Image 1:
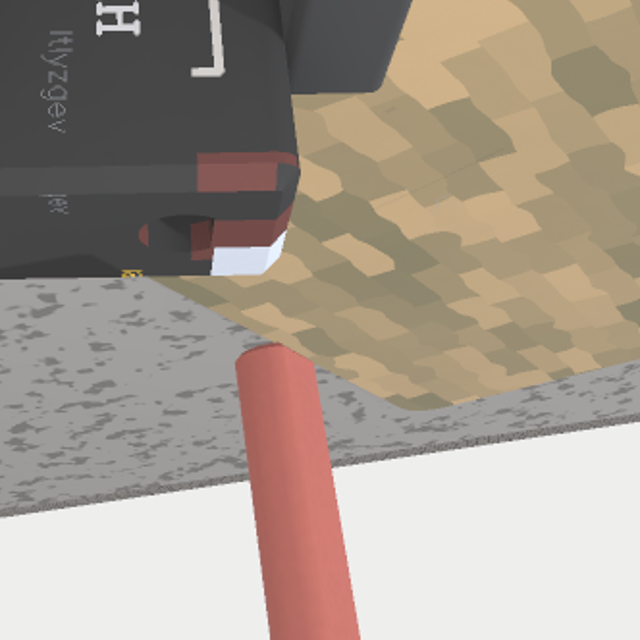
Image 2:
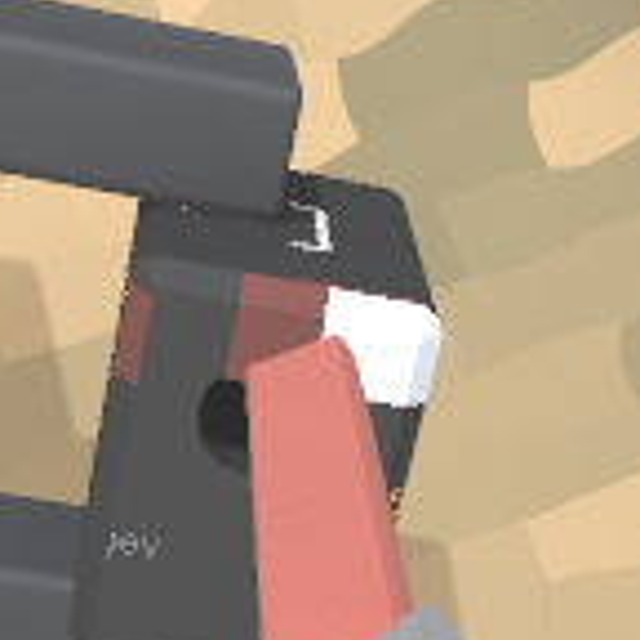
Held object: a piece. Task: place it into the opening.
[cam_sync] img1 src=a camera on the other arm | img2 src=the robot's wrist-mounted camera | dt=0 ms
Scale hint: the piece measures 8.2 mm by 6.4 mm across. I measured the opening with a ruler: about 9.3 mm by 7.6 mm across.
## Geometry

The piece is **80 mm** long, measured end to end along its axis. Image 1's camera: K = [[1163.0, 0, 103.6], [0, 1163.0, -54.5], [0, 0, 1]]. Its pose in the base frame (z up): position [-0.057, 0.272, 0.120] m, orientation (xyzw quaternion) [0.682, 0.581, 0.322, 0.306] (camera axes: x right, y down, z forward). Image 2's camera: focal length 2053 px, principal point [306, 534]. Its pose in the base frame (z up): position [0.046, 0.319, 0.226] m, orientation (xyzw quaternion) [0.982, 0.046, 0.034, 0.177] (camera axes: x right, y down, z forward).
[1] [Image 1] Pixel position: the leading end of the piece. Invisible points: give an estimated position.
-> [276, 354]
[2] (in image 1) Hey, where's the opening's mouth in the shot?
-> [184, 234]
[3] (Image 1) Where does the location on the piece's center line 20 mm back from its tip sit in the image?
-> [311, 588]
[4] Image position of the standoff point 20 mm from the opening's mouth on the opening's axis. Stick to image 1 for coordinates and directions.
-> [195, 441]
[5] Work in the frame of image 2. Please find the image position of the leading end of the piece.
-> [302, 377]
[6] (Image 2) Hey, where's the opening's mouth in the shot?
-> [256, 420]
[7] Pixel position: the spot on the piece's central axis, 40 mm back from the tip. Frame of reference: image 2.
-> [334, 602]
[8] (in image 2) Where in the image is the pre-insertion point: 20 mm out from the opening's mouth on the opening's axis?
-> [260, 525]
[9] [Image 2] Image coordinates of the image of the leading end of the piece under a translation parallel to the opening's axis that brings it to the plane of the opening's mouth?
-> [297, 324]
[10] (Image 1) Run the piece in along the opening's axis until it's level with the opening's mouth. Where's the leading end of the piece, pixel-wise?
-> [264, 238]
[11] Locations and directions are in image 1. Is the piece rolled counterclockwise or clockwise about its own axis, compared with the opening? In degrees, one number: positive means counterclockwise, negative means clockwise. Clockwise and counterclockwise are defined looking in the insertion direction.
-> 32
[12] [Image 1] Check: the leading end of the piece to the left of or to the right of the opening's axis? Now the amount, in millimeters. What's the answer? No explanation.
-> right, 8 mm
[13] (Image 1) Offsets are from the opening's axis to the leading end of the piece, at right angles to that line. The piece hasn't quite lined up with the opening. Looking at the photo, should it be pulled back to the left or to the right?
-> It should be pulled back to the left.
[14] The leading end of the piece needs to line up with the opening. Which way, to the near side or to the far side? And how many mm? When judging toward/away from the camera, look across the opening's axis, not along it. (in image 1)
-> near side, 2 mm
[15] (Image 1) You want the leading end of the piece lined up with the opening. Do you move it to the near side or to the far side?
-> near side
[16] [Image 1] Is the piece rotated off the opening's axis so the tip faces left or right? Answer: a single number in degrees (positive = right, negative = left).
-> -3
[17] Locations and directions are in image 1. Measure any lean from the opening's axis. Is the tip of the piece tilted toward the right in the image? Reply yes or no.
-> no
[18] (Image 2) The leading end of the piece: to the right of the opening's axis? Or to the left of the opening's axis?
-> right
